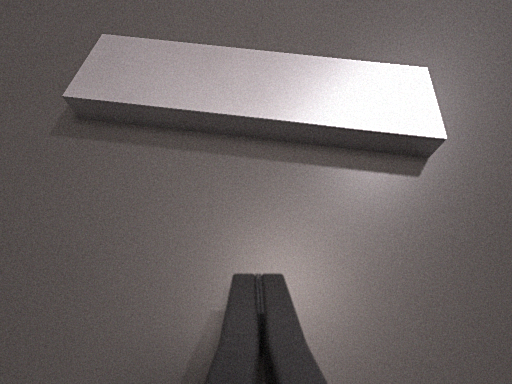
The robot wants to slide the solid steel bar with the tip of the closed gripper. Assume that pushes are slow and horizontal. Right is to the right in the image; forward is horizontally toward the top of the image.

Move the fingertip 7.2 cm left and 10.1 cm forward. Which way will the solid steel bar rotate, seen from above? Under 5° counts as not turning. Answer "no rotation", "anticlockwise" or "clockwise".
clockwise

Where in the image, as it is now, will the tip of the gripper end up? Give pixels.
(110, 76)

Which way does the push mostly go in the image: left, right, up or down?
up

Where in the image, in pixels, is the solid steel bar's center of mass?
(256, 92)

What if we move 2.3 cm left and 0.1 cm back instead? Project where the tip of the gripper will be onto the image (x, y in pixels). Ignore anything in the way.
(183, 296)
